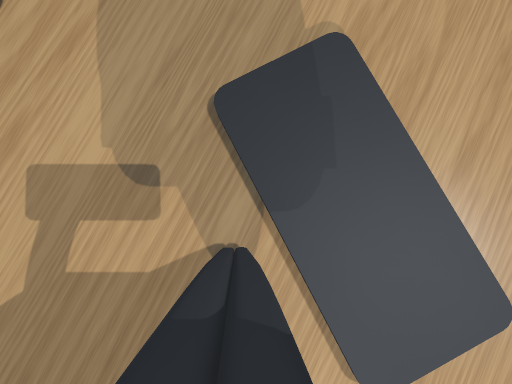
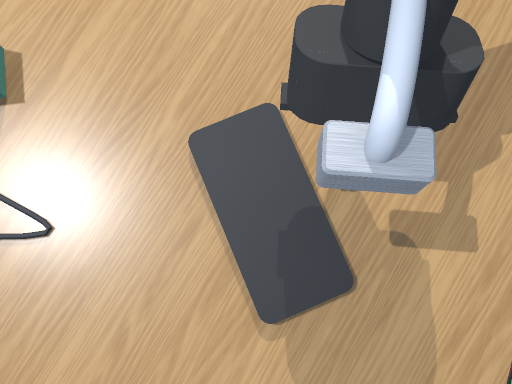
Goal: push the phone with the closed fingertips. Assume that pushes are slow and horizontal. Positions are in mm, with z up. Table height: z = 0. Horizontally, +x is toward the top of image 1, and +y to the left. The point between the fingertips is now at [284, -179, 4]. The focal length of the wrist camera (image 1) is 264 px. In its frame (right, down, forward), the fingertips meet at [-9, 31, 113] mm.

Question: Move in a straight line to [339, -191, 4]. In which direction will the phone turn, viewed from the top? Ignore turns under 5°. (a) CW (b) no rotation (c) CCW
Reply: a

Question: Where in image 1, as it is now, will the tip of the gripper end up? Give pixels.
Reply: [264, 139]

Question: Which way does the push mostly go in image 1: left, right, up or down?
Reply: up

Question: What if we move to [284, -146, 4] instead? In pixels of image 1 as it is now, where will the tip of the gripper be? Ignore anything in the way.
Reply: [159, 262]

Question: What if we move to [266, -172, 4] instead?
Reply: [218, 306]
